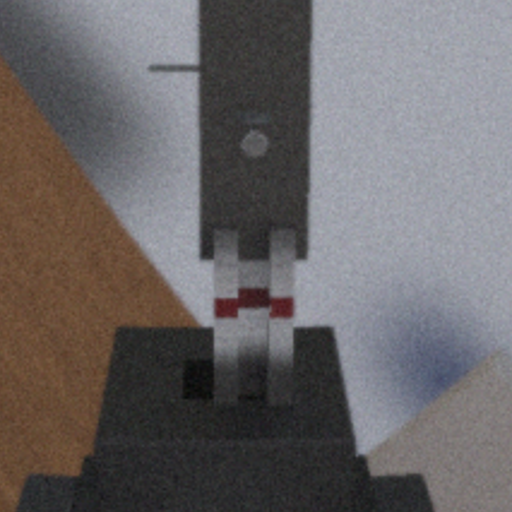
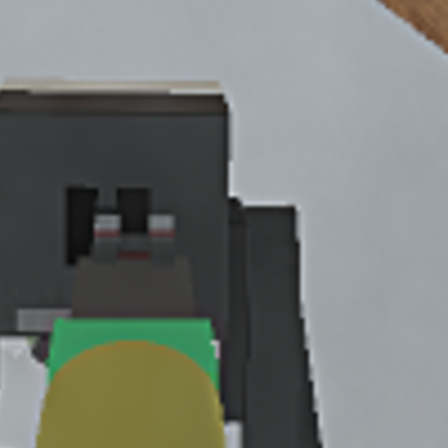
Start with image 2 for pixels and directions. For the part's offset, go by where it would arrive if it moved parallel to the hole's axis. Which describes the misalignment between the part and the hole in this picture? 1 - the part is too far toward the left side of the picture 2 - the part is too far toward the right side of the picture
2

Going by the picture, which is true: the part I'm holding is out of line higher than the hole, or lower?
lower
